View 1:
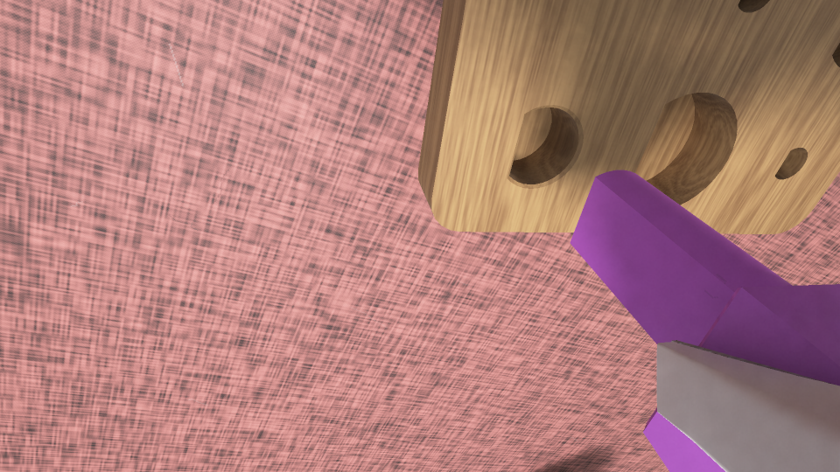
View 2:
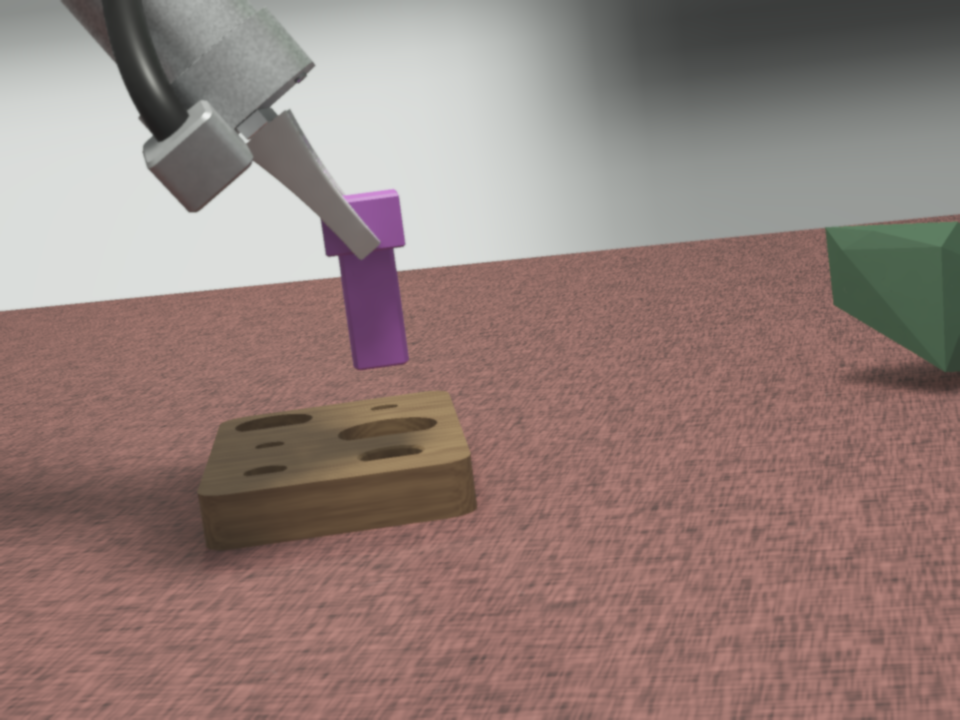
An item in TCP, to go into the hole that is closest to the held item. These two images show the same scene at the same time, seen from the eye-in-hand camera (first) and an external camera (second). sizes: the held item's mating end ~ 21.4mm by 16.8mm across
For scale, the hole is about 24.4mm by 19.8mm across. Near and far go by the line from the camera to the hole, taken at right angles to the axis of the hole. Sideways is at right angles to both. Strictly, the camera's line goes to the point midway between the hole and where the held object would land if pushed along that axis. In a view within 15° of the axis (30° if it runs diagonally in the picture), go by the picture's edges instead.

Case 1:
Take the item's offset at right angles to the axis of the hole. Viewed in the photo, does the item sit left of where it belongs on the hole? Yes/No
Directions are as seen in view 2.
No
